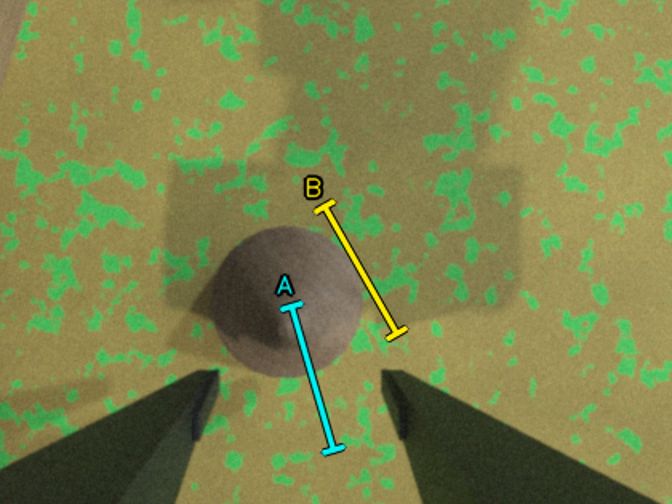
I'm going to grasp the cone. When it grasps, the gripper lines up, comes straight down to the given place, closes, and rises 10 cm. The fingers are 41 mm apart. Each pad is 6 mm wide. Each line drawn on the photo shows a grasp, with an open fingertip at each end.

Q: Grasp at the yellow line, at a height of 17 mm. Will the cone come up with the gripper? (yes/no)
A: no
